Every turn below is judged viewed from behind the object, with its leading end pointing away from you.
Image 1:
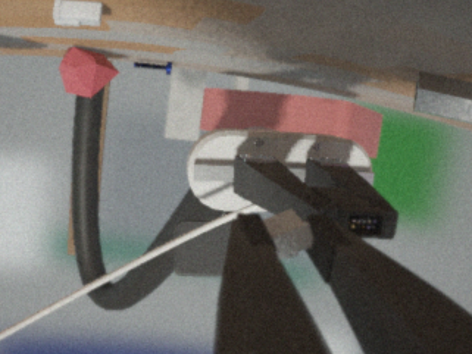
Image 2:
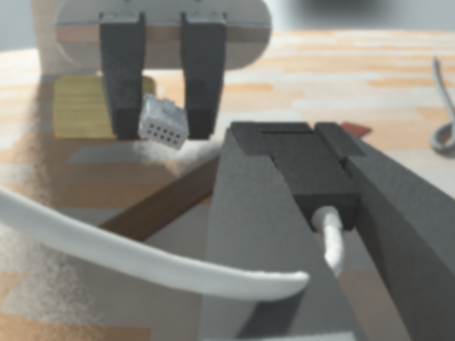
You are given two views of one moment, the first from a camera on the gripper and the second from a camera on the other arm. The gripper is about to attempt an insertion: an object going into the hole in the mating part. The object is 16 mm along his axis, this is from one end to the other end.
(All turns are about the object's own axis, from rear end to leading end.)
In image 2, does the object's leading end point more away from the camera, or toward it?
toward
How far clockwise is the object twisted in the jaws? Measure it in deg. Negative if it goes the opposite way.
-23
